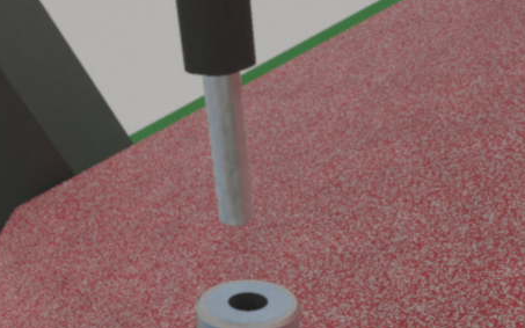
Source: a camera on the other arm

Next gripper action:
Swing the held banana plug's back end 5° to the right and 3° away from the viewer, pivoting on its tip. Shift the held banana plug 1.1 mm to the right and 6.8 mm toward the viewer. Then guide it straight in.
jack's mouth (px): (248, 301)
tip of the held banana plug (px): (237, 222)
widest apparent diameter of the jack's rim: 41 px
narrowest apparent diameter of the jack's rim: 19 px
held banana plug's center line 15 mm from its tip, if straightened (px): (236, 91)
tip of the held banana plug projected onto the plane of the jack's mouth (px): (237, 274)
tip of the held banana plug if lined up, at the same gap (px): (248, 246)
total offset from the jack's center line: 6.8 mm
